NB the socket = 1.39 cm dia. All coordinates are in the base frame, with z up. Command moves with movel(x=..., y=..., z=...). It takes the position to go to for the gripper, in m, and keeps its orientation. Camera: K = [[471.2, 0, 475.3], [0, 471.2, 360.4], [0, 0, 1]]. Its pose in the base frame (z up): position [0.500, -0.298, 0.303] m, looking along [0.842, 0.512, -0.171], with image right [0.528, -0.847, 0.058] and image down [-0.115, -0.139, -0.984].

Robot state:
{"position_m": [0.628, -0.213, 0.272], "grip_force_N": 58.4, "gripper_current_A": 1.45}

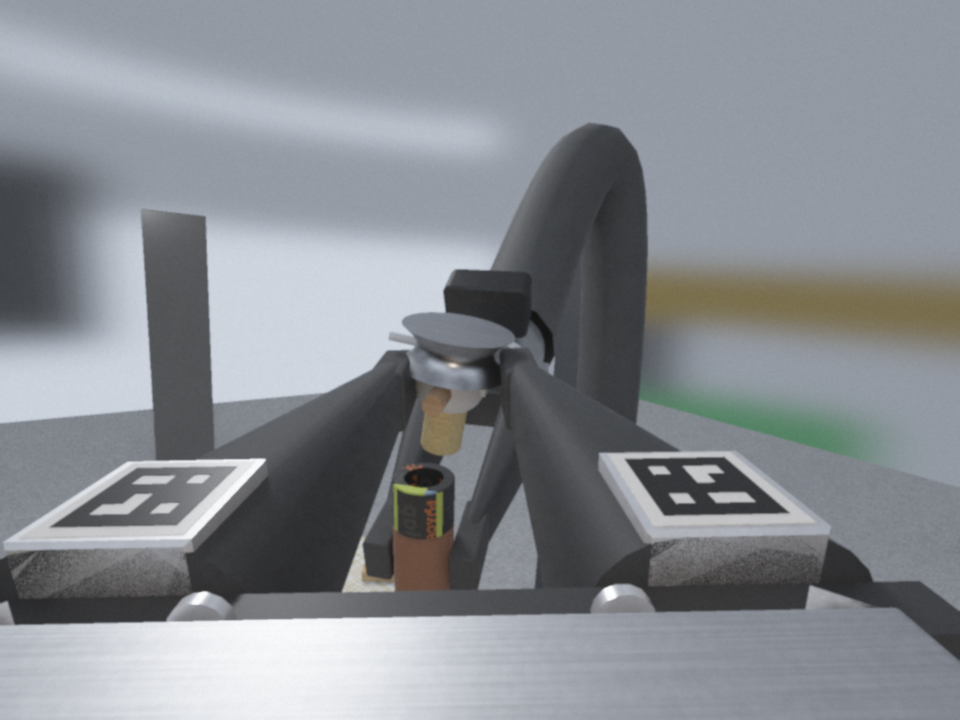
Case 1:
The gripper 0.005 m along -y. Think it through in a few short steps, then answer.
Now at [0.628, -0.213, 0.272]
Move by [0.000, -0.005, 0.000]
x: 0.628 + 0.000 = 0.628
y: -0.213 - 0.005 = -0.218
z: 0.272 + 0.000 = 0.272
Answer: movel(x=0.628, y=-0.218, z=0.272)

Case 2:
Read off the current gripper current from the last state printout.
1.45 A
